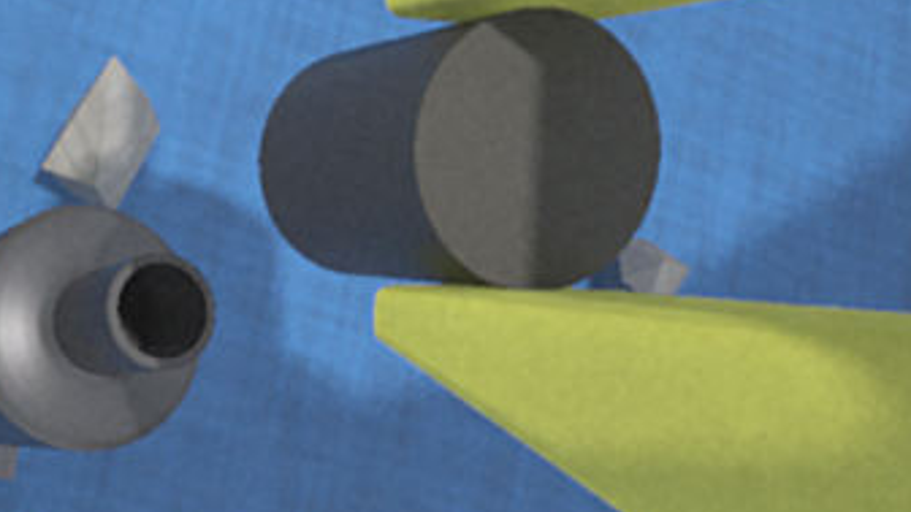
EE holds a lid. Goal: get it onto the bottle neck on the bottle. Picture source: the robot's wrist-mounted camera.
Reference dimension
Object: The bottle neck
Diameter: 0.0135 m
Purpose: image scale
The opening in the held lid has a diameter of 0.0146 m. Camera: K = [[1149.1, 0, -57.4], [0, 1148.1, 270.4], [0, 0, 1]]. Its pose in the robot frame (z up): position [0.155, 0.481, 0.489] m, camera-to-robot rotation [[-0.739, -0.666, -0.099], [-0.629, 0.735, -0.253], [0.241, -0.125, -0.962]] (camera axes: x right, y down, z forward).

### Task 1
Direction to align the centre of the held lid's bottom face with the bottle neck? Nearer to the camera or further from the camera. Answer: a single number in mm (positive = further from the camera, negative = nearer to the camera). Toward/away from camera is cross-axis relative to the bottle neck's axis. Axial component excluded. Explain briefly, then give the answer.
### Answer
Leading end at (359, 163), bottle neck at (162, 310)
Gap along the axis ≈ 42.8 mm
Pushed straight on, it lands at (136, 244)
Its miss has a component of 6.2 px nearer to the camera
Scale that way ≈ 8.11 px/mm
Offset = 6.2 / 8.11 = 0.8 mm
Answer: 0.8
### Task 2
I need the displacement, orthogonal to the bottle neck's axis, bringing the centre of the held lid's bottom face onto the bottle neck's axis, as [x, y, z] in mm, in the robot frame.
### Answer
[-7.1, 3.7, 0.0]
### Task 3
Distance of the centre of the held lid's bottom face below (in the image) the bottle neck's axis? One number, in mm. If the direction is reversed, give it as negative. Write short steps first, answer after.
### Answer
Leading end at (359, 163), bottle neck at (162, 310)
Gap along the axis ≈ 42.8 mm
Pushed straight on, it lands at (136, 244)
Its miss has a component of 70.9 px toward the top of the picture
Scale that way ≈ 8.84 px/mm
Offset = 70.9 / 8.84 = 8.0 mm
Answer: -8.0
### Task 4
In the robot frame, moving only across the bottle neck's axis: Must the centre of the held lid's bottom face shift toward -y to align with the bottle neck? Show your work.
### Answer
Move toward the bottom of the picture ≈ 8.0 mm, along [-0.84, 0.55, 0.00]
Move further from the camera ≈ 0.8 mm, along [-0.55, -0.84, 0.00]
y: 8.0 × 0.55 + 0.8 × -0.84 = 3.7 mm
Answer: No
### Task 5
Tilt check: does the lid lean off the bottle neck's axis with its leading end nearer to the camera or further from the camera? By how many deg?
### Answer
Further, 4 deg
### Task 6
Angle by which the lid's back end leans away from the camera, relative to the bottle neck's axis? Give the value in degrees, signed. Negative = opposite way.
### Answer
-4
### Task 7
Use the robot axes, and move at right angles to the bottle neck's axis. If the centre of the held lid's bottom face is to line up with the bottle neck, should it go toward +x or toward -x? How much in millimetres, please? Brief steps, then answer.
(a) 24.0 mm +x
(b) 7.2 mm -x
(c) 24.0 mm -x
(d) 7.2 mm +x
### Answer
Move toward the bottom of the picture ≈ 8.0 mm, along [-0.84, 0.55, 0.00]
Move further from the camera ≈ 0.8 mm, along [-0.55, -0.84, 0.00]
x: 8.0 × -0.84 + 0.8 × -0.55 = -7.2 mm
Answer: b
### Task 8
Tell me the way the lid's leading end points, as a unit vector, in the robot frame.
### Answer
[0.10, -0.15, -0.98]
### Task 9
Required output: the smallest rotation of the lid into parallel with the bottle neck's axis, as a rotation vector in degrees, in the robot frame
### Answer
[8, 6, 0]
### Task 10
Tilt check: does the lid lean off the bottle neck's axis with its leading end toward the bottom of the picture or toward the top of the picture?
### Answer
Up
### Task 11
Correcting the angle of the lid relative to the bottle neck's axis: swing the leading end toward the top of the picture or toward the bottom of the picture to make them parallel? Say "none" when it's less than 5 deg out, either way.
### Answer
Down
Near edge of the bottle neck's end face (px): (109, 326)
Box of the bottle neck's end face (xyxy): [106, 251, 217, 370]
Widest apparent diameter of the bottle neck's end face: 119 px
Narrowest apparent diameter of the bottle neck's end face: 108 px
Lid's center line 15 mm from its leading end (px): (491, 153)
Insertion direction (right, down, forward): [-0.24, 0.12, 0.96]
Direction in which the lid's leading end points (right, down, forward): [-0.22, -0.05, 0.97]
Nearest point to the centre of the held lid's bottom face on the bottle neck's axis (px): (398, 259)
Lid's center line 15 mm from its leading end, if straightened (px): (495, 113)
